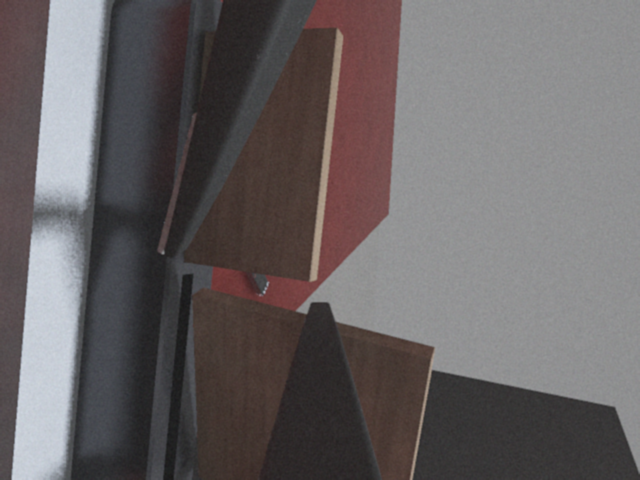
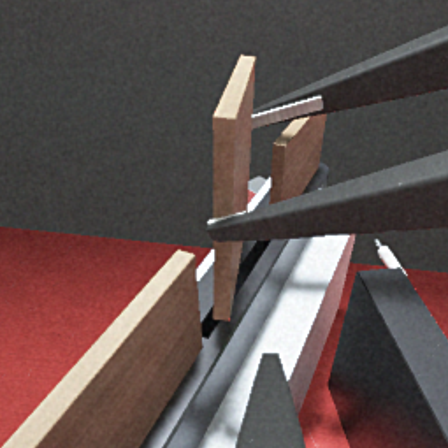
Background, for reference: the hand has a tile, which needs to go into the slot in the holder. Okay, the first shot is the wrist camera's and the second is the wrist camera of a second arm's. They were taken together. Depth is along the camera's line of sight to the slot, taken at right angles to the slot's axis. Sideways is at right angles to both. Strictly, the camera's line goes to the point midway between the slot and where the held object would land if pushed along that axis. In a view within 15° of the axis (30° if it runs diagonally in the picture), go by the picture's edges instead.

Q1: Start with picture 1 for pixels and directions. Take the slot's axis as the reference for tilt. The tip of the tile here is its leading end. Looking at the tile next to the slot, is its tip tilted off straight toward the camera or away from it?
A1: Its tip is tilted off toward the camera.
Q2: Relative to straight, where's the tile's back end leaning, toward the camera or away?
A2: It's leaning away from the camera.
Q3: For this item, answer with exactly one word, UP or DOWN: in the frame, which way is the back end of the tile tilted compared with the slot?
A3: DOWN
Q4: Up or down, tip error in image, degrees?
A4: Up 4°
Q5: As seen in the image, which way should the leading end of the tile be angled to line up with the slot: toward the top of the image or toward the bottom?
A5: bottom
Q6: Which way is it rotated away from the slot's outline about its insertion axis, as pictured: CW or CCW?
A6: CCW
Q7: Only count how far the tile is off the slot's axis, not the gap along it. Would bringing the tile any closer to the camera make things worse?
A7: No
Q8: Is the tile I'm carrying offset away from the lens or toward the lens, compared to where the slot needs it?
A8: It's offset away from the lens.
